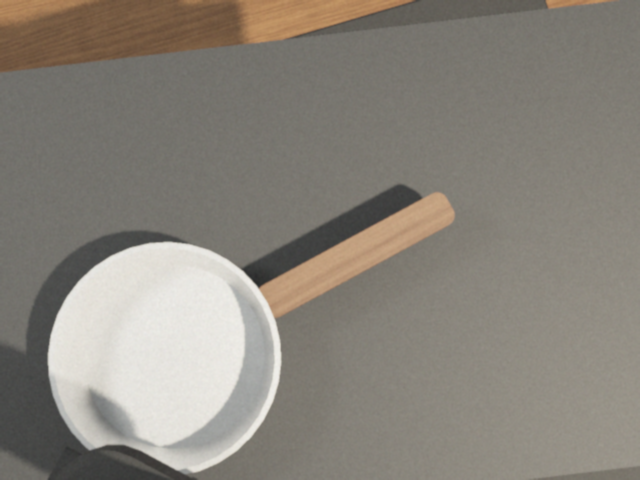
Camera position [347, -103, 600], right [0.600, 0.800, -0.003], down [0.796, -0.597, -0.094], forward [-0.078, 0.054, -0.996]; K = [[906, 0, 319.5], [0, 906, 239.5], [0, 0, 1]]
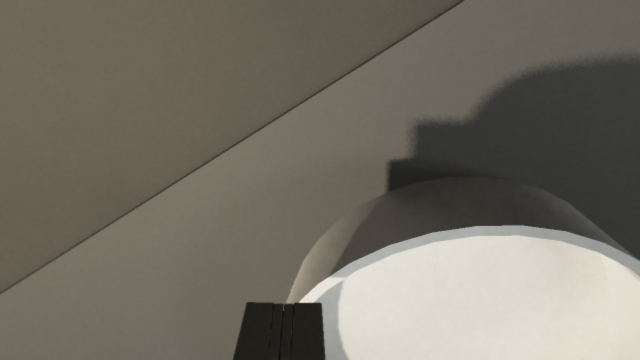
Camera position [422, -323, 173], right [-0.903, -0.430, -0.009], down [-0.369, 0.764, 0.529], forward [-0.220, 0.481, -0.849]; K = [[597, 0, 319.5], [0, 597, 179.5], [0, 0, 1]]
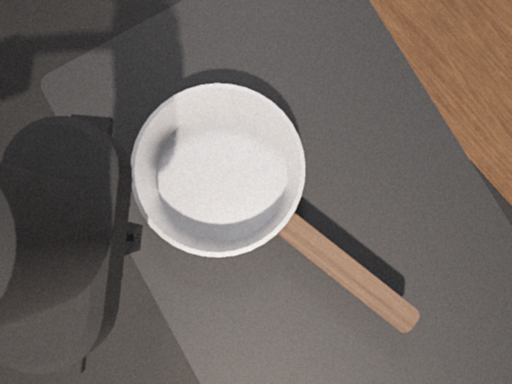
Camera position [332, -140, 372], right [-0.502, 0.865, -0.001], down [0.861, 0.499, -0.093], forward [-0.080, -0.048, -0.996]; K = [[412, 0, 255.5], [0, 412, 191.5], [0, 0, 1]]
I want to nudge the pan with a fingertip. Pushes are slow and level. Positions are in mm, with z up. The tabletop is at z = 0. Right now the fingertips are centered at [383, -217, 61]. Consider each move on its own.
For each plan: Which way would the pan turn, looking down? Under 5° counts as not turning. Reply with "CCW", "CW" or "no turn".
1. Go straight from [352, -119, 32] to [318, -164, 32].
no turn
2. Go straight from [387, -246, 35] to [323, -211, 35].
CW
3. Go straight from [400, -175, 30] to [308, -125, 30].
CCW
